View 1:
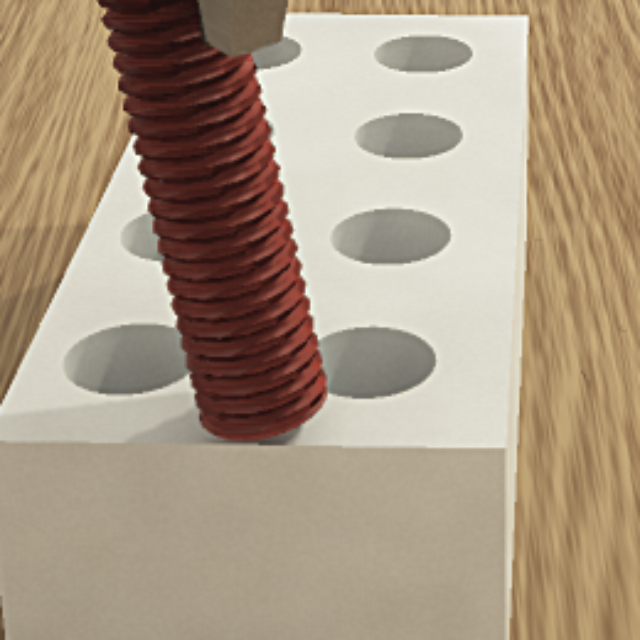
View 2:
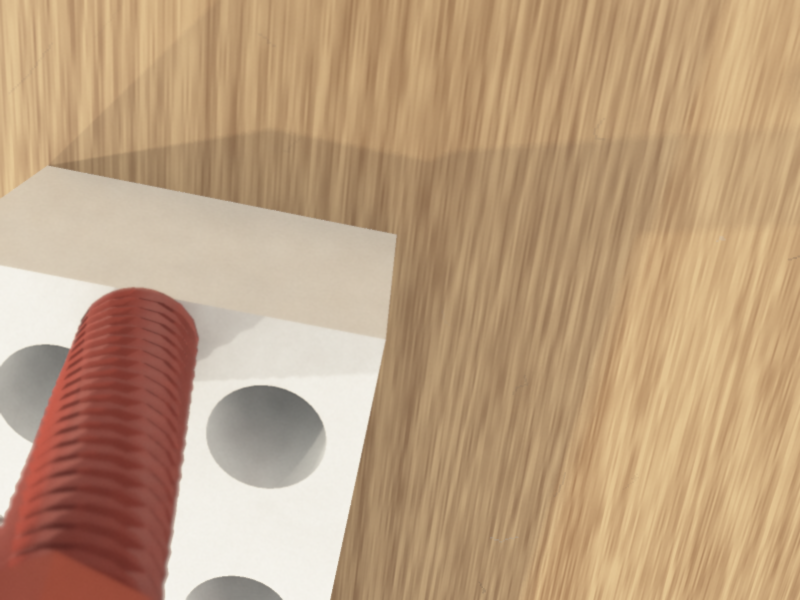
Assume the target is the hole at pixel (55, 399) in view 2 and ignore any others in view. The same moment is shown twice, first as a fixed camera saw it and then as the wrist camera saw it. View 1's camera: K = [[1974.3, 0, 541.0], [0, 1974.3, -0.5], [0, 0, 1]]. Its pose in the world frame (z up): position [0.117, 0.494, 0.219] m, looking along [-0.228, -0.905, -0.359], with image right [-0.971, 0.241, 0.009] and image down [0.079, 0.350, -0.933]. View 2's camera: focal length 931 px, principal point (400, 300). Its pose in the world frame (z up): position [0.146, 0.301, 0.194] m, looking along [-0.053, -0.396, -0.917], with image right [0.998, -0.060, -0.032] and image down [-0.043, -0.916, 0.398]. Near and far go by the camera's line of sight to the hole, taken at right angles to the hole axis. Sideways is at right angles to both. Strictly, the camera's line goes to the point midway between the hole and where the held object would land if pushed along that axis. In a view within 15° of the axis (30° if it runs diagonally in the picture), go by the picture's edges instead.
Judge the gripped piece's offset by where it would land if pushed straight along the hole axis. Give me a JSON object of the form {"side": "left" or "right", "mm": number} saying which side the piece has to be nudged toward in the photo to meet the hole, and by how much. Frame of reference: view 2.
{"side": "left", "mm": 5.5}
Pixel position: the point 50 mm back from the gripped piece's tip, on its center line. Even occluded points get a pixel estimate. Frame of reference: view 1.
(194, 104)
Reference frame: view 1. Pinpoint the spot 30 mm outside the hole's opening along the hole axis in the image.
(363, 191)
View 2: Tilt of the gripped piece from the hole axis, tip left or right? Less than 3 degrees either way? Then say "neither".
left
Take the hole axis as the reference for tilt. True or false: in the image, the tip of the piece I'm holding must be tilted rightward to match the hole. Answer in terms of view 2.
True
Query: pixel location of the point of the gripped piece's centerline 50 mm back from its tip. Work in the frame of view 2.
(88, 537)
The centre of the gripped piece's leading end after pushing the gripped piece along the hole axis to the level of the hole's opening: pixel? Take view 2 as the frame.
(142, 333)
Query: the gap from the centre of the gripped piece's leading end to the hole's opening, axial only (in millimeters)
1.7 mm
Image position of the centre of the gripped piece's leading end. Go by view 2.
(139, 337)
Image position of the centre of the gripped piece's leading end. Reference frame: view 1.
(265, 407)
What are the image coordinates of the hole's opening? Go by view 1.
(368, 361)
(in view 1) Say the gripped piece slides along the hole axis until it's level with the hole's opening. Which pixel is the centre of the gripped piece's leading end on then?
(265, 416)
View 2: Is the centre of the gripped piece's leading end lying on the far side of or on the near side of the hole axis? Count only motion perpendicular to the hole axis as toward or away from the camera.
near side
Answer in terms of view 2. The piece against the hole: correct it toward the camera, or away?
away
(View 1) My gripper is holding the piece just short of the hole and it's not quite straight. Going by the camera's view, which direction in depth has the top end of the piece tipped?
Away from the camera
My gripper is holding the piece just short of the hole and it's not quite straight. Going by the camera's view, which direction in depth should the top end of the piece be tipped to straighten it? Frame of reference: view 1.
Toward the camera
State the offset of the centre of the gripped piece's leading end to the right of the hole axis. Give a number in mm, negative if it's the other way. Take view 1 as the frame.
-16.0
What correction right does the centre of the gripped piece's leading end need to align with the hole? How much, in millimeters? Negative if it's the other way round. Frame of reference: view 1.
16.0
